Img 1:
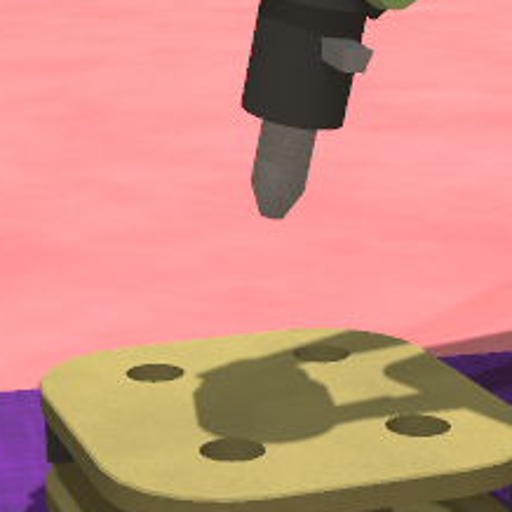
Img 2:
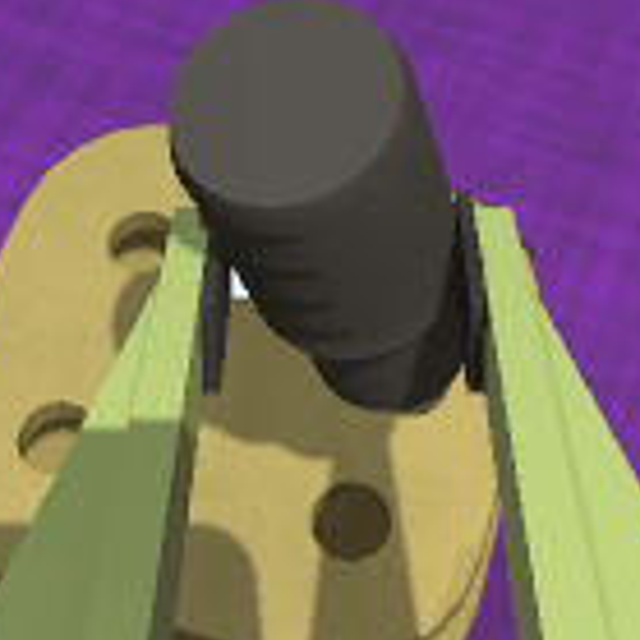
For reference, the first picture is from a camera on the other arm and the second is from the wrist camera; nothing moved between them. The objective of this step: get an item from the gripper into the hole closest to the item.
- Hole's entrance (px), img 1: x=321, y=353
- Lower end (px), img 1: x=271, y=215
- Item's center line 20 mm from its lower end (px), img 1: x=296, y=91
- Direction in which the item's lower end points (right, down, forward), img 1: [-0.17, 0.84, 0.51]
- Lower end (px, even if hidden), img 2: x=418, y=393
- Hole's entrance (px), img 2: x=350, y=521
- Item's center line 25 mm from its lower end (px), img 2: x=374, y=297
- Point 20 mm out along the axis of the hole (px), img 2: x=346, y=443
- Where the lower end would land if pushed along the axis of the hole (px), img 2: x=417, y=482
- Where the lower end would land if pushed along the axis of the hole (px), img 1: x=270, y=347

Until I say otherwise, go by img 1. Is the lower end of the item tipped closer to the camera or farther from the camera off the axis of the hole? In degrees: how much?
4.4° farther

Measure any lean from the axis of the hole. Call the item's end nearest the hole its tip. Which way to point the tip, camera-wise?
Toward the camera.

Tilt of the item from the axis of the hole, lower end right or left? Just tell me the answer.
Left

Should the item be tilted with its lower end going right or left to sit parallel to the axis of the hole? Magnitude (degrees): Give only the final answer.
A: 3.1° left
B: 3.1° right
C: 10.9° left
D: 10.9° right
D

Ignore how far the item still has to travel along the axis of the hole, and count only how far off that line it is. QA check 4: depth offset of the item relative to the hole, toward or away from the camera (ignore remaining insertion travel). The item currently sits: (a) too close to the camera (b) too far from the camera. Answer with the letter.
b
